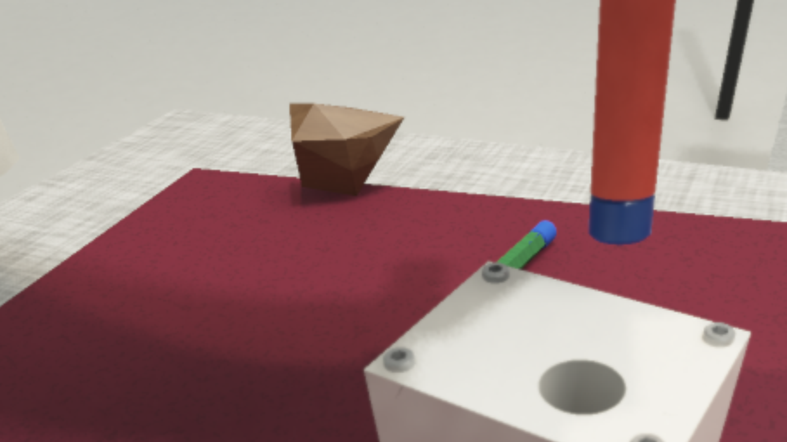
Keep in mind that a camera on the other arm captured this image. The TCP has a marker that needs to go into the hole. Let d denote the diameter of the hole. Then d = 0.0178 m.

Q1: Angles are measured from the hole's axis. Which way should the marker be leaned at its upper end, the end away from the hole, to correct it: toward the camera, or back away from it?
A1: Toward the camera
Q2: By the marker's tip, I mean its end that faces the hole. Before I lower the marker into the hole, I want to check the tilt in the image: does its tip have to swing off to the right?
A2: No
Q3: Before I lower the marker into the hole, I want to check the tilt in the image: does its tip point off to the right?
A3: Yes
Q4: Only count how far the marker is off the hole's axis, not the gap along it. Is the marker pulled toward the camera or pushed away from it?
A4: pushed
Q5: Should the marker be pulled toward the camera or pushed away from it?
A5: pulled
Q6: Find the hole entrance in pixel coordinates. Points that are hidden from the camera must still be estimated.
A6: [581, 386]
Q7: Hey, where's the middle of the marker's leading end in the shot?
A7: [619, 236]
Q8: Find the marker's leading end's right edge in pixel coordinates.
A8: [646, 236]
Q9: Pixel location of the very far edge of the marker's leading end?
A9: [619, 227]
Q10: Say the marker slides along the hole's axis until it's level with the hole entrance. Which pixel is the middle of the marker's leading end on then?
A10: [615, 274]
